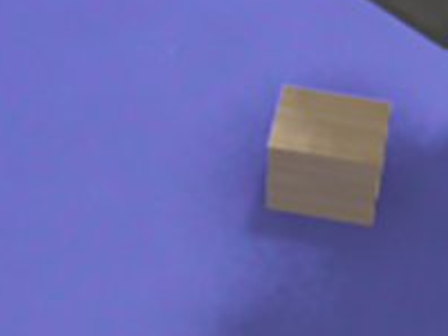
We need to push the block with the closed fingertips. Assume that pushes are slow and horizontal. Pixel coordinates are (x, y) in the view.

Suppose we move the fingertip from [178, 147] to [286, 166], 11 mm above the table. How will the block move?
It slides along with almost no turn.
